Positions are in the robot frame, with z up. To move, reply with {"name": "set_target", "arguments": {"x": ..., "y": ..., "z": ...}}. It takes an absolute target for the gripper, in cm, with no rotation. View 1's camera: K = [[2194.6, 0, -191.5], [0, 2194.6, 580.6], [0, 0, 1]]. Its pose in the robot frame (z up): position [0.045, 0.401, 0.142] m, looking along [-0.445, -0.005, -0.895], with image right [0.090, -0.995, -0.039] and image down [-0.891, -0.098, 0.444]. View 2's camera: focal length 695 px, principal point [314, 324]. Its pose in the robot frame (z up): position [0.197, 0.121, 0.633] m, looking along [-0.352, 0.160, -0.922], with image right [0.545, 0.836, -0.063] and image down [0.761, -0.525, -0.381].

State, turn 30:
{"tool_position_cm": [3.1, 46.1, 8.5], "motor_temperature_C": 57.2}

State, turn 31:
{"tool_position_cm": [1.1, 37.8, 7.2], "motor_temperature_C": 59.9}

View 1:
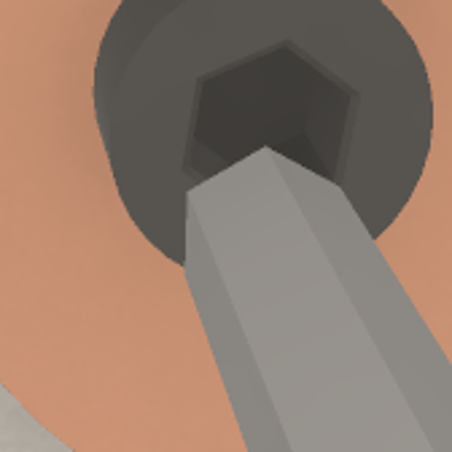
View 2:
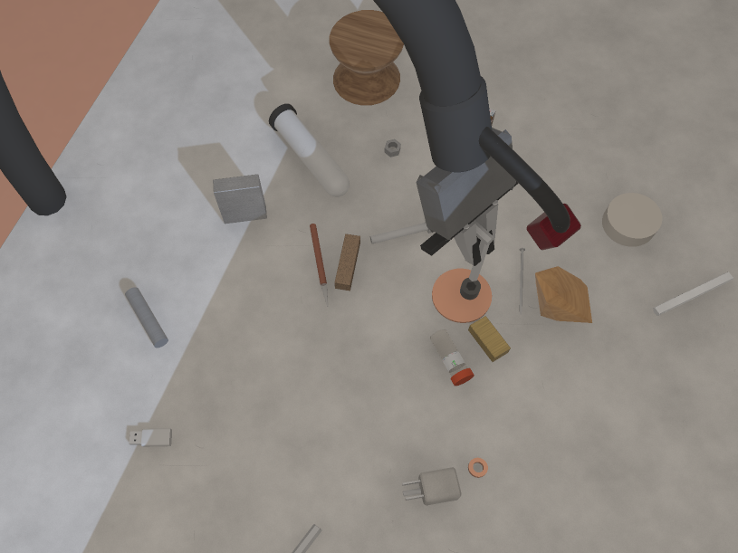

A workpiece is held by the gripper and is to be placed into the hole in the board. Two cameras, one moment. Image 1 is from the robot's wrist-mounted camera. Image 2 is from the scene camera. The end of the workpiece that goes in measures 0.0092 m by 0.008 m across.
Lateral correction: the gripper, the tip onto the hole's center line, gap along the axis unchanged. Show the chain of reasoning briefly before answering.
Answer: Now at [1.1, 37.8, 7.2]
Move by [0.2, -0.2, 0.0]
x: 1.1 + 0.2 = 1.3
y: 37.8 - 0.2 = 37.6
z: 7.2 + 0.0 = 7.2
=> {"name": "set_target", "arguments": {"x": 1.3, "y": 37.6, "z": 7.2}}
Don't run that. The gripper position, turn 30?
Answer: [3.1, 46.1, 8.5]
